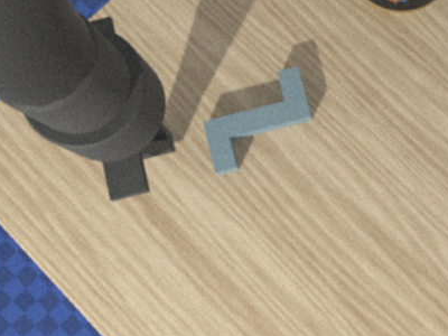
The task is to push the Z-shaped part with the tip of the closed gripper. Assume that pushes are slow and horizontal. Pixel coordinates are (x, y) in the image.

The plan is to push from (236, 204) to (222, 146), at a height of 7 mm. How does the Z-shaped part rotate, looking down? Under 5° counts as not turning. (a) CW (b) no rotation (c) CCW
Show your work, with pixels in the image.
In the image, it goes mostly up.
The center of mass is at (258, 121).
The push's line passes left of the center of mass.
Pushing up, left of the center of mass, turns it clockwise.
Answer: a
